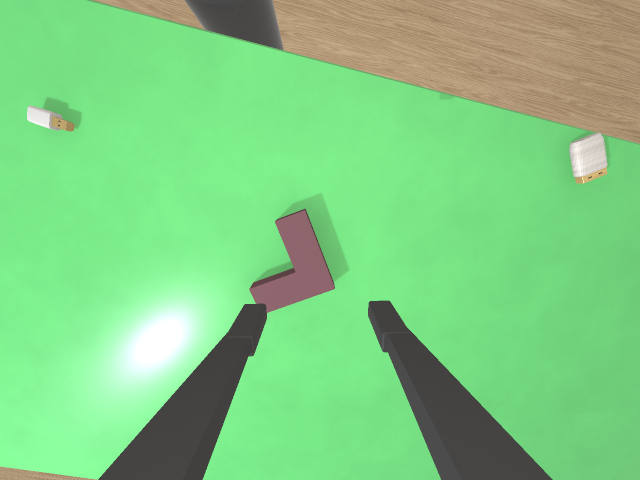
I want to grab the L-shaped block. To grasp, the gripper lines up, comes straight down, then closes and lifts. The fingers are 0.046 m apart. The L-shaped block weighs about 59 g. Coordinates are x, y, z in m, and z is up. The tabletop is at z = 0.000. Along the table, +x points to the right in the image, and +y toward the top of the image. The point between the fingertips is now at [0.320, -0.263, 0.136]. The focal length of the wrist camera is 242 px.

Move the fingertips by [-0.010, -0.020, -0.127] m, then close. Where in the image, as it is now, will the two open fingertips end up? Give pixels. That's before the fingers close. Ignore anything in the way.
[283, 263] and [329, 262]

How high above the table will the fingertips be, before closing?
0.009 m

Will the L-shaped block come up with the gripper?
Yes.

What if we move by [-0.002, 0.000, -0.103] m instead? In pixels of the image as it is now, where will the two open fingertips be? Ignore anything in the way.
[287, 250] and [340, 249]

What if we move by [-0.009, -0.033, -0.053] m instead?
[270, 315] and [336, 314]
